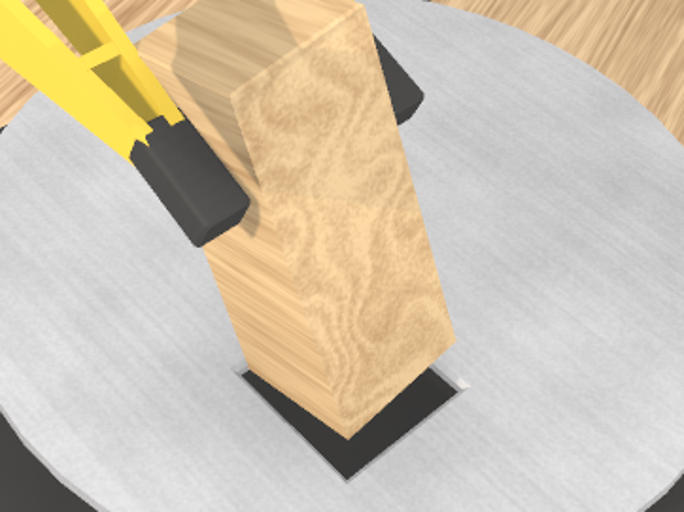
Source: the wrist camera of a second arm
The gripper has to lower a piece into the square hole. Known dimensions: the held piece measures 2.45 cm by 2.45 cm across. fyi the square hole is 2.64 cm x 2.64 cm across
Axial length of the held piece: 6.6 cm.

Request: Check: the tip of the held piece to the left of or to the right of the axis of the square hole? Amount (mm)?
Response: 0.0 mm

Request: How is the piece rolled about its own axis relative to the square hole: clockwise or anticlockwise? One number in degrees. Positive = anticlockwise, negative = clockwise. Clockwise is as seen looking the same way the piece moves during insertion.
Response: 0

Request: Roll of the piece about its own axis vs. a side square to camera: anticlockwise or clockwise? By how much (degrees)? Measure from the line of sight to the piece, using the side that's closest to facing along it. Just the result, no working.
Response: 30 degrees anticlockwise

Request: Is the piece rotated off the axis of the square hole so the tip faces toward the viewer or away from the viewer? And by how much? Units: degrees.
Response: 5 degrees toward

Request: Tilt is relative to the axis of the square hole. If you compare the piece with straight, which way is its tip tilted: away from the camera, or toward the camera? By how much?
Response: Toward the camera, 5 degrees

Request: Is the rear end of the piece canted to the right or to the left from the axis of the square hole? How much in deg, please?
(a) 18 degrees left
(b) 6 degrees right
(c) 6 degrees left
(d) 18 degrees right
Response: a

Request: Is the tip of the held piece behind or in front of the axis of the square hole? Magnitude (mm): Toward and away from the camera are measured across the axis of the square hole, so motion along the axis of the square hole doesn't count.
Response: 0.0 mm
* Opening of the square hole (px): (349, 377)
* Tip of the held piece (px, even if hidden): (351, 357)
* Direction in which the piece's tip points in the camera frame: [0.26, 0.83, 0.49]
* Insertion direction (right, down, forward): [-0.03, 0.79, 0.61]
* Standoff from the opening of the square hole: 5.2 mm
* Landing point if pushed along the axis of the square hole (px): (349, 377)
